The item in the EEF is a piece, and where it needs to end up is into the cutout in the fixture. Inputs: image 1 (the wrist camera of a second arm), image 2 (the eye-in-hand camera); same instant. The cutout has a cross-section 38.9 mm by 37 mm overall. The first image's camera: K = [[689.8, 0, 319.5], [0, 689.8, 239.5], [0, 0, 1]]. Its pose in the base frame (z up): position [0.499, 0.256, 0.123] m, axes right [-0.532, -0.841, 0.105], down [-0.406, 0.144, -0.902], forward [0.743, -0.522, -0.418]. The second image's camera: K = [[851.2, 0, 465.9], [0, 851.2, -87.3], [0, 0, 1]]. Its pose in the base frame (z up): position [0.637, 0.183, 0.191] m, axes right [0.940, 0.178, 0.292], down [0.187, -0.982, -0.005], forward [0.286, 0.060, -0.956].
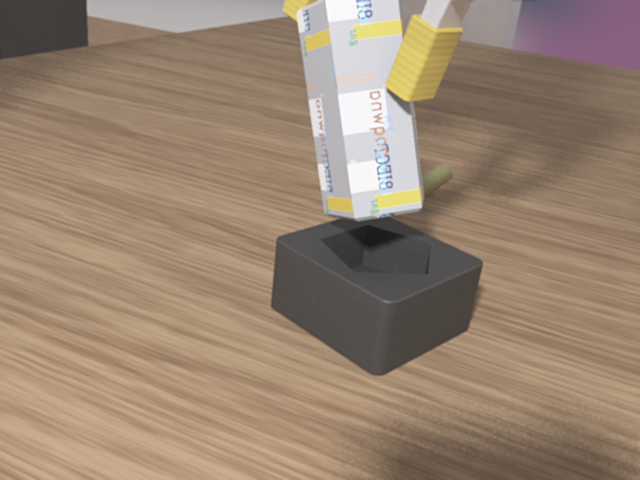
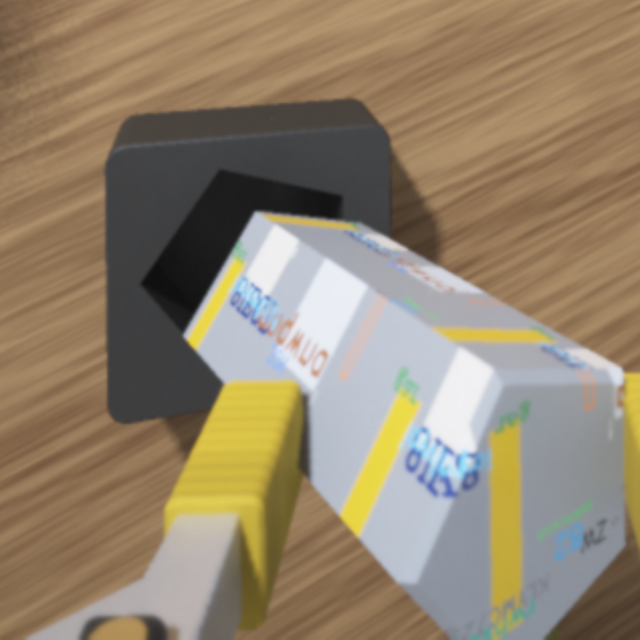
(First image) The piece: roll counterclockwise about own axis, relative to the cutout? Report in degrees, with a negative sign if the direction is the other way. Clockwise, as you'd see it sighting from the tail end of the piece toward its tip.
0
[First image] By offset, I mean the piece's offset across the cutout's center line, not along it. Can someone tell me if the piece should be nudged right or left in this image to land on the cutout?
It should be nudged right.
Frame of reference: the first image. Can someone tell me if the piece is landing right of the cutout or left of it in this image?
It's landing left of it.
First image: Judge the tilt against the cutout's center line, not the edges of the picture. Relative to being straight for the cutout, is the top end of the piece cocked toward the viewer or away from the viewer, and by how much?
Away from the viewer, 12°
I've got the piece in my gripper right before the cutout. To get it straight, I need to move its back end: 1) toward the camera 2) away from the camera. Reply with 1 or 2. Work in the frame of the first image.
1
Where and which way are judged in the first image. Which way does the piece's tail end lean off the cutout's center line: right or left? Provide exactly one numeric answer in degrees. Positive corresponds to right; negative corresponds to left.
-16
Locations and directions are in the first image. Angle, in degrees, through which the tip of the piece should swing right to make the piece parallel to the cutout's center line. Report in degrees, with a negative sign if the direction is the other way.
-16
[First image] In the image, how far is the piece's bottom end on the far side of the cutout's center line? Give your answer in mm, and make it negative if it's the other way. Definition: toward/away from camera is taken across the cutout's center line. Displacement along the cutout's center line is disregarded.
3.9
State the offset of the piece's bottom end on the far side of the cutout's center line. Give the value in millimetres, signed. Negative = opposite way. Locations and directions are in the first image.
3.9
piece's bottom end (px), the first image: (378, 210)
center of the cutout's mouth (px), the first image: (380, 249)
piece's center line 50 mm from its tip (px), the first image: (359, 56)
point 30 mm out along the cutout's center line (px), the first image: (393, 164)
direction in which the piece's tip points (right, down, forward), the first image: [0.14, 0.97, 0.18]
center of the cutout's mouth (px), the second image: (255, 268)
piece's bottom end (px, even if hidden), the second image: (284, 301)
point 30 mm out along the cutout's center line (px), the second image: (266, 345)
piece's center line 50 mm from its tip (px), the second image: (450, 437)
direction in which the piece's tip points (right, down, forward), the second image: [-0.60, 0.01, 0.80]
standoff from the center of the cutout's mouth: 12.2 mm
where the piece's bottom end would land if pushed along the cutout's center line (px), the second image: (279, 273)
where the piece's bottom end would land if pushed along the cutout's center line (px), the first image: (373, 243)
